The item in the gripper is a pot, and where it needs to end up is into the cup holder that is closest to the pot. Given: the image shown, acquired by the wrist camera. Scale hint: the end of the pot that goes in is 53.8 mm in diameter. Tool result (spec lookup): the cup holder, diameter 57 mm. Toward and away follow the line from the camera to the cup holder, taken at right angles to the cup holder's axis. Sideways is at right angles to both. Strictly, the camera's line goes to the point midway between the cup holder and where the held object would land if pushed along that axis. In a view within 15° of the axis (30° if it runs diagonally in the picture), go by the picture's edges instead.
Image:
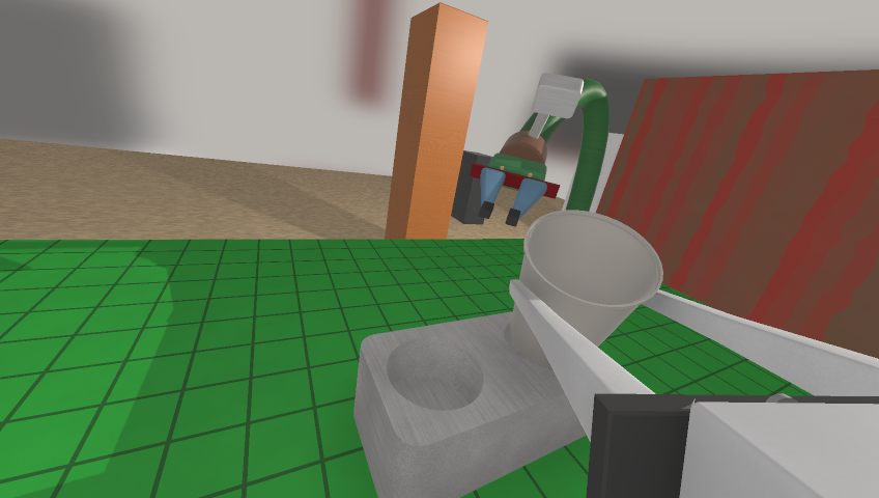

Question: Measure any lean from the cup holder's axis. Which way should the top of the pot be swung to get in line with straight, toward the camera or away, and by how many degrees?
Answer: Away from the camera, 26°

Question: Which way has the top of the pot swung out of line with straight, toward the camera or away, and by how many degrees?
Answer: Toward the camera, 26°

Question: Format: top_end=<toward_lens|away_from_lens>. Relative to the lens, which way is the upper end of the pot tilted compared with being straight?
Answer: top_end=toward_lens

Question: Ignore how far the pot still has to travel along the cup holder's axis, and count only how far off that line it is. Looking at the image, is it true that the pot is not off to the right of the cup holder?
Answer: No

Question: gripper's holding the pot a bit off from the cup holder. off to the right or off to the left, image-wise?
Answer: to the right

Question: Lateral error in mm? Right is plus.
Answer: 1.7 mm

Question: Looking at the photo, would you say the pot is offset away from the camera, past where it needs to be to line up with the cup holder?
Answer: No

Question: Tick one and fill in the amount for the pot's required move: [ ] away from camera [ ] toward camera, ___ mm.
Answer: Away from camera, 3.6 mm

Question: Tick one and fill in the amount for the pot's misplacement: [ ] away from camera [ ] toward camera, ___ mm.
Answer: Toward camera, 3.6 mm
